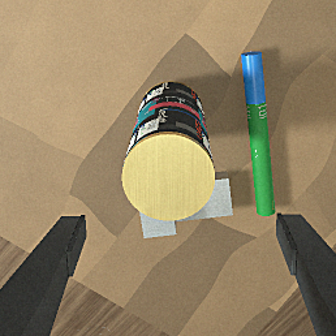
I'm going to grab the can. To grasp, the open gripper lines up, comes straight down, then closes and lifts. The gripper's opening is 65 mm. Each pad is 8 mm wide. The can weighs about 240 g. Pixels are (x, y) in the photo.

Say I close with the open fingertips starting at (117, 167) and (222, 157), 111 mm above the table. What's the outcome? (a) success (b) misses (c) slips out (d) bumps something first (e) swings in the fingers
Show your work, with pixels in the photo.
Way in: clear.
The fingers overlap it by 23 mm from their tips.
Width at the pads: 52 mm
Once gripped, the pads press on it head-on.
Weight: about 240 g
Center of mass: (170, 138), 2 mm horizontally from the middle of where it's gripped
The pads can hold that.
Answer: a
